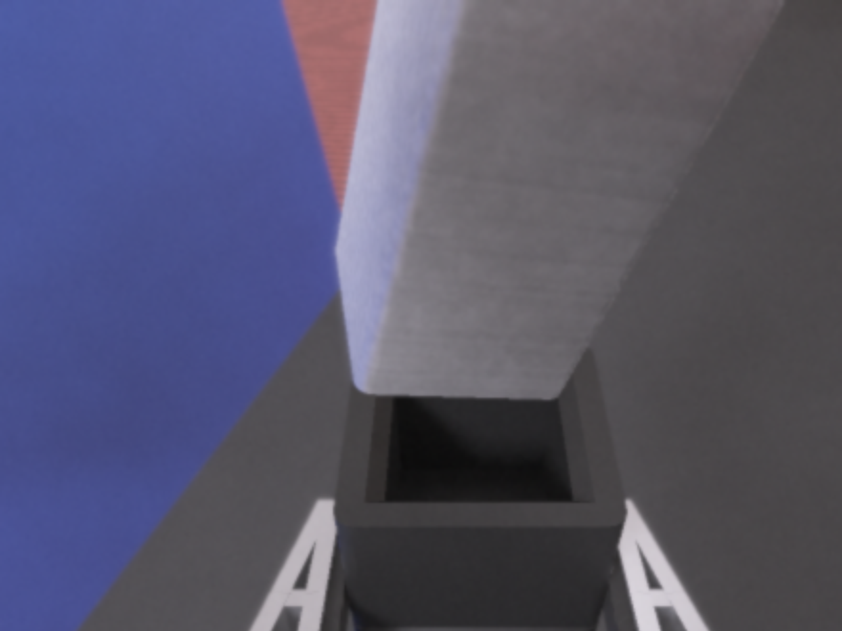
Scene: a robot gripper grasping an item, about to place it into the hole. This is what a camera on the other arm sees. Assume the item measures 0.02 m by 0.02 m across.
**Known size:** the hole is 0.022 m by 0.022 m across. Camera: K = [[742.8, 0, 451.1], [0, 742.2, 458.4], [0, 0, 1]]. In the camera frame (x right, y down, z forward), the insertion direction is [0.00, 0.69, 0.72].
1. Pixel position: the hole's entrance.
(477, 423)
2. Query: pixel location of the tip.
(445, 318)
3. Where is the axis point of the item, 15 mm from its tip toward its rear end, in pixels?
(490, 186)
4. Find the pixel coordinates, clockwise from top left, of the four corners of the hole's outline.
(393, 367), (556, 367), (575, 489), (383, 489)
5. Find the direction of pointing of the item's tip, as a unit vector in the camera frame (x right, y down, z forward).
[-0.26, 0.57, 0.78]
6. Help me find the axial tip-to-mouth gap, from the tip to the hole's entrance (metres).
0.0206
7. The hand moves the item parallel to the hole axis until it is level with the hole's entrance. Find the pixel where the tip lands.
(446, 462)
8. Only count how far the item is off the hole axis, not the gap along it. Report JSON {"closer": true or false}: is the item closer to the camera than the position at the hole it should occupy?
{"closer": true}
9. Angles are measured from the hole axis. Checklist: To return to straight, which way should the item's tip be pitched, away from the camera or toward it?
The tip should be pitched 7° toward the camera.
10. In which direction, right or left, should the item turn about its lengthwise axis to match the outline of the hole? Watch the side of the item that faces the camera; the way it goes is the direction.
Left
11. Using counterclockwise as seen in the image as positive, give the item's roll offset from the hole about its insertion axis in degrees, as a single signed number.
12
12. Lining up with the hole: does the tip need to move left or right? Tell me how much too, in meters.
0.0036 m right
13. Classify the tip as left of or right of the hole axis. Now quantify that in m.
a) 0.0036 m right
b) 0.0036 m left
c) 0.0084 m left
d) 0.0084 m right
b
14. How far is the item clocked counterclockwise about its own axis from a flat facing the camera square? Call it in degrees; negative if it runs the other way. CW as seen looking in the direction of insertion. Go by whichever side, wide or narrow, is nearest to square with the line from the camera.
23
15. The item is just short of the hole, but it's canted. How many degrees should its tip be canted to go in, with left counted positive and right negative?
-15°
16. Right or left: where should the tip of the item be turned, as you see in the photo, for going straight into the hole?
right
